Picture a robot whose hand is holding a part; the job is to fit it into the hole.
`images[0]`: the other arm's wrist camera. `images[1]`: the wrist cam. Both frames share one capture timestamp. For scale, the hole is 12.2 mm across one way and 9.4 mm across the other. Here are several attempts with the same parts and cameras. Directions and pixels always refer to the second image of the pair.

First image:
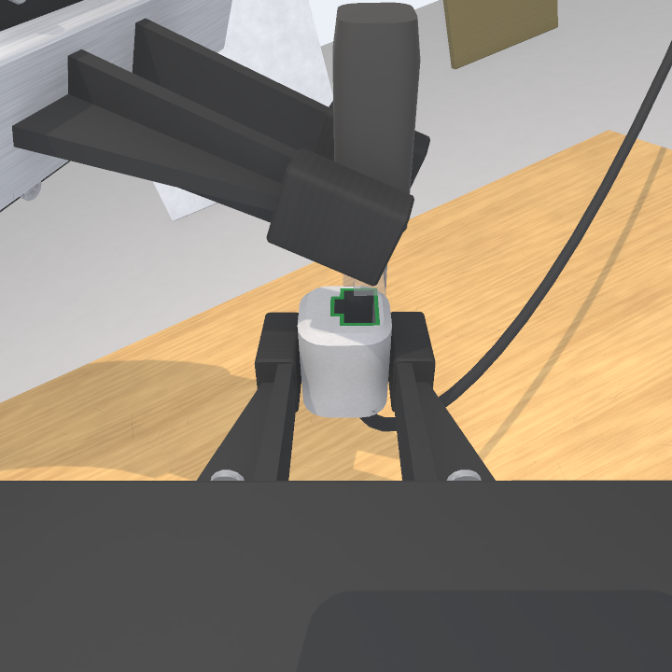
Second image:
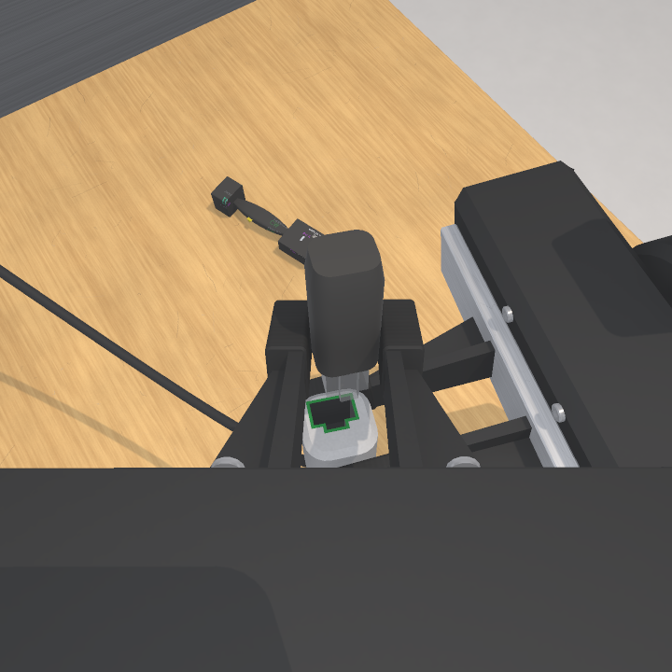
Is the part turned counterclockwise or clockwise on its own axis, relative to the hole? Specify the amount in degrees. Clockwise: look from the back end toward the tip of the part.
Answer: 1° counterclockwise
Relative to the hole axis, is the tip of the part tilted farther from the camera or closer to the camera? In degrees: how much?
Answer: 0°
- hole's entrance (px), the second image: [332, 410]
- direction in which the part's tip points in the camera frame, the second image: [0.02, 0.59, 0.80]

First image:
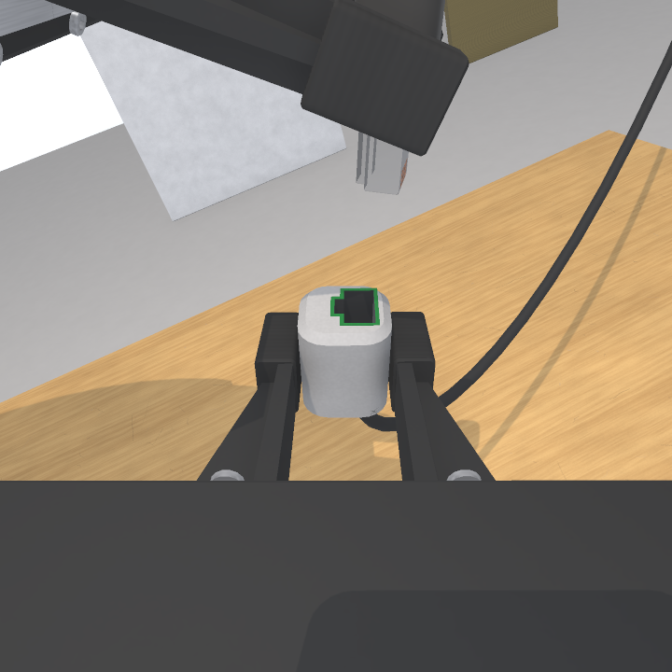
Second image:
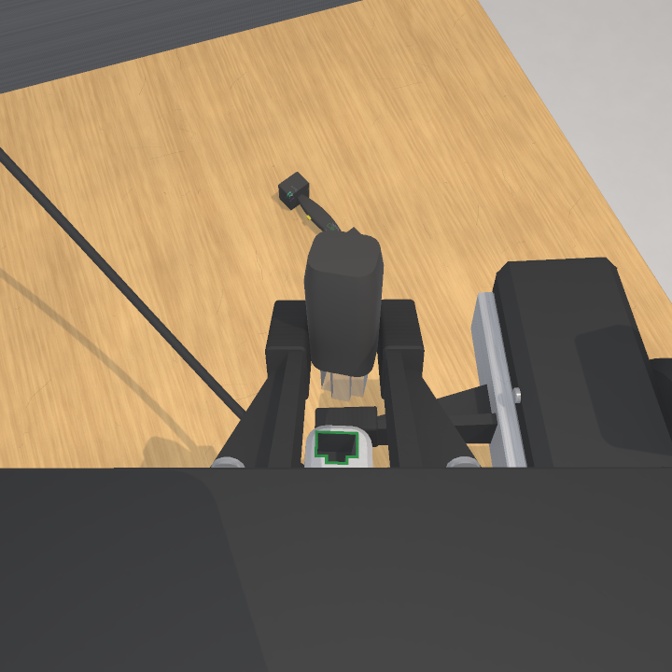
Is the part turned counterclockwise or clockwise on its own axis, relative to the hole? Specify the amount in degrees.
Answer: 13° clockwise
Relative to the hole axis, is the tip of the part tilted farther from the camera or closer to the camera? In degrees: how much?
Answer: 2° closer
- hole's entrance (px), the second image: [336, 444]
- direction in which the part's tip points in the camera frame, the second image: [0.02, 0.59, 0.80]

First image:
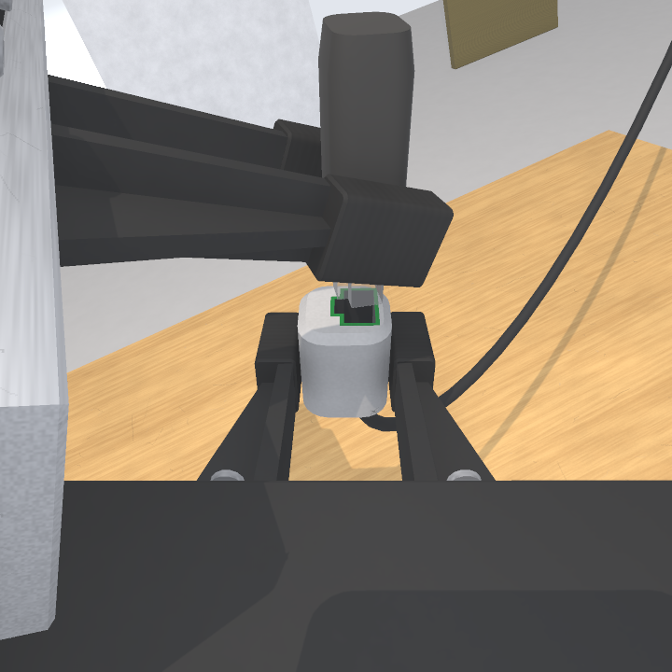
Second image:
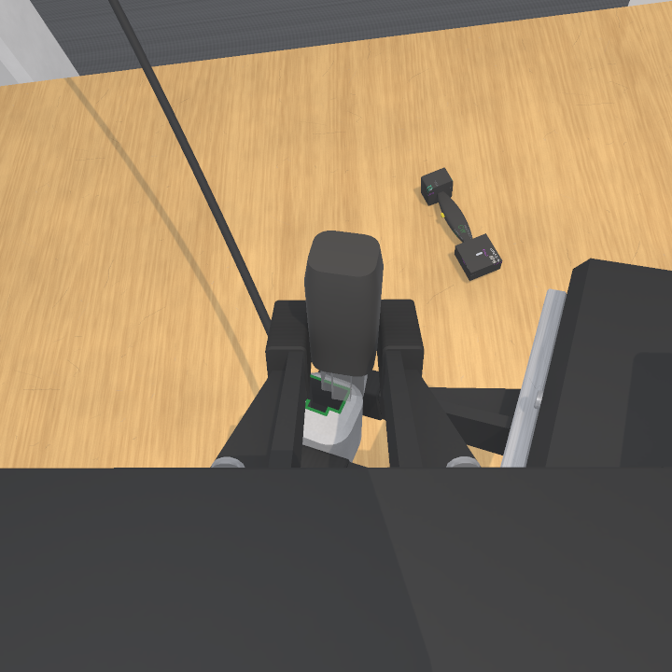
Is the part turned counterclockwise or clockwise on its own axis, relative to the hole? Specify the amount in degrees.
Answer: 12° counterclockwise
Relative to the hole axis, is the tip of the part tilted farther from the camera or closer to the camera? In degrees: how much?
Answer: 0°
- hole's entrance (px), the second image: [324, 393]
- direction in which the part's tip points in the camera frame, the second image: [0.02, 0.59, 0.80]

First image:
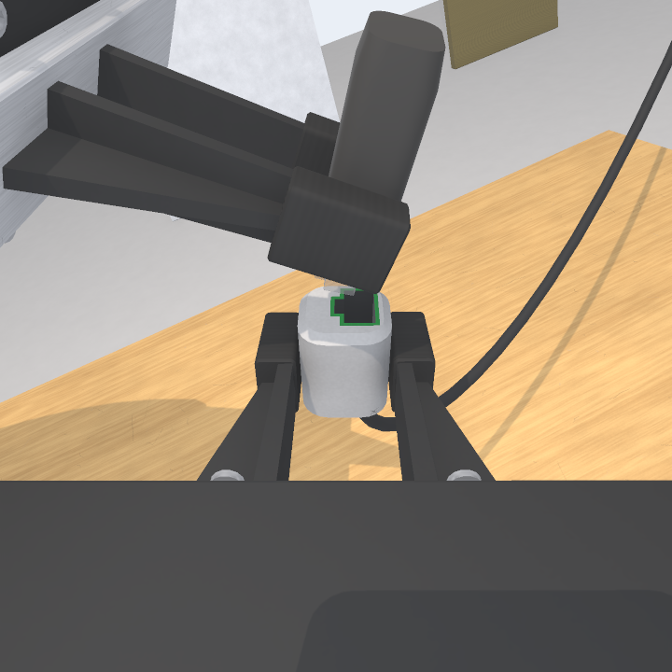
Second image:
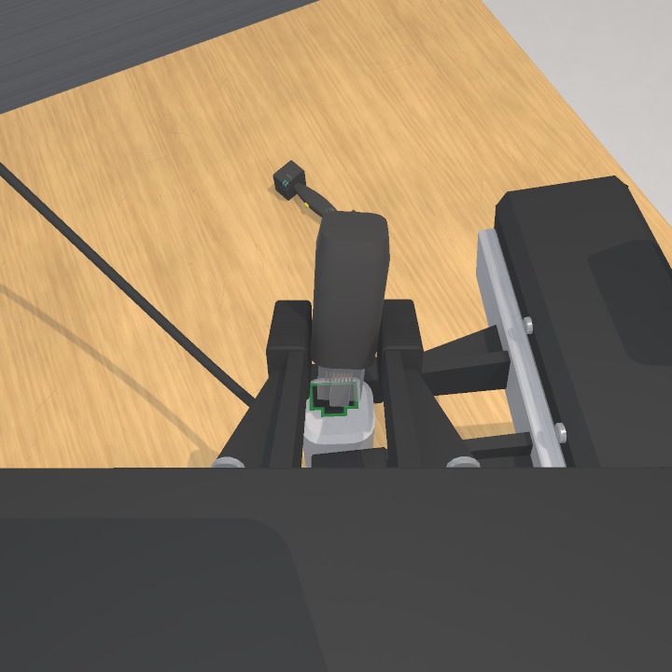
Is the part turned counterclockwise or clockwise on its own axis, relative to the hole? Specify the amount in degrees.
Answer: 2° clockwise
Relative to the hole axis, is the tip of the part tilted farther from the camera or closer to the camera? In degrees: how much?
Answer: 12° closer
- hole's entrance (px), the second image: [333, 395]
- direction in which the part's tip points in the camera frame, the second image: [-0.06, 0.75, 0.65]

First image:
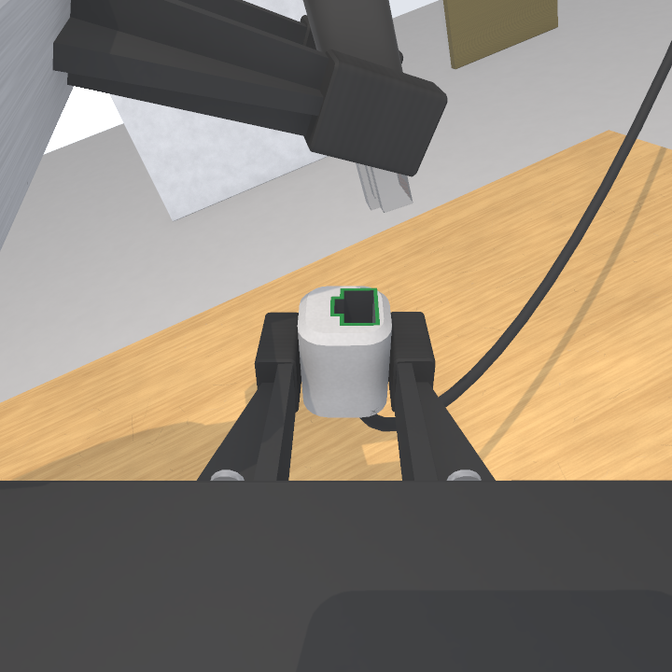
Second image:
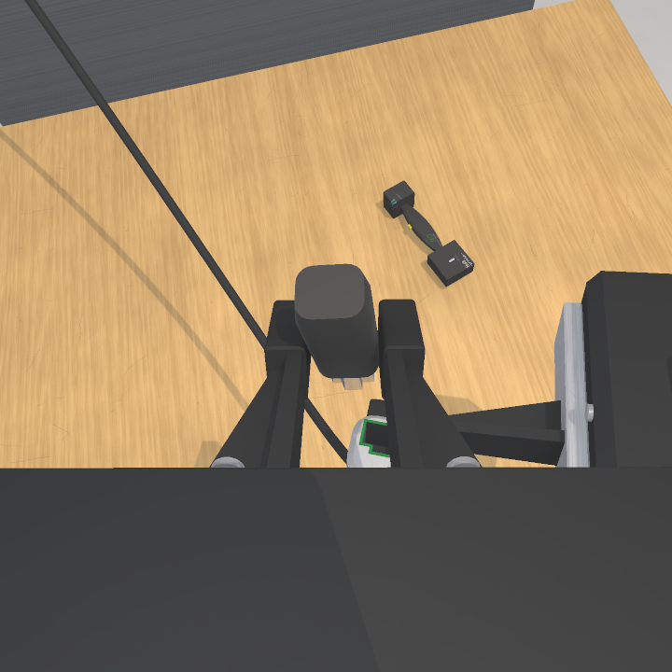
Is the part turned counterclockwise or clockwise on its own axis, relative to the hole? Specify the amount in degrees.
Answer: 11° counterclockwise
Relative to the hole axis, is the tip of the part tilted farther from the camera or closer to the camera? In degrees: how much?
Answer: 15° farther
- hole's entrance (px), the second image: [384, 435]
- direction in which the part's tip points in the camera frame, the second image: [0.13, 0.37, 0.92]

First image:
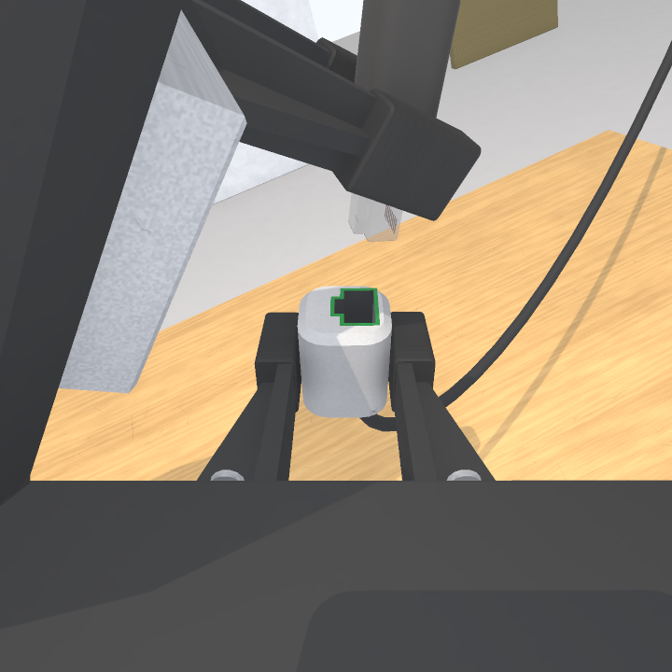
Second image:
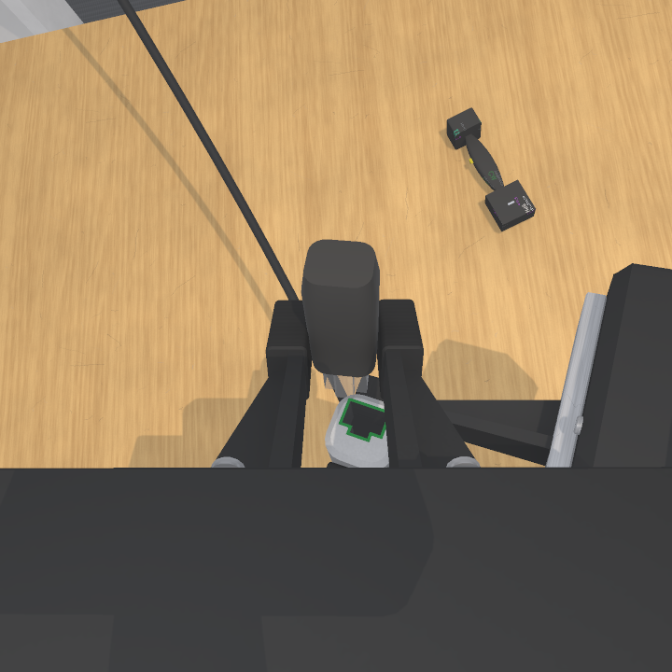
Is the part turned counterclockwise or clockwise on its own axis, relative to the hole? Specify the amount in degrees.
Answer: 14° counterclockwise
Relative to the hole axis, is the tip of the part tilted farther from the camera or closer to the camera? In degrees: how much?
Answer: 5° closer
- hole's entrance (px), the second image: [365, 417]
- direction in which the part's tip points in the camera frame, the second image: [0.05, 0.53, 0.84]
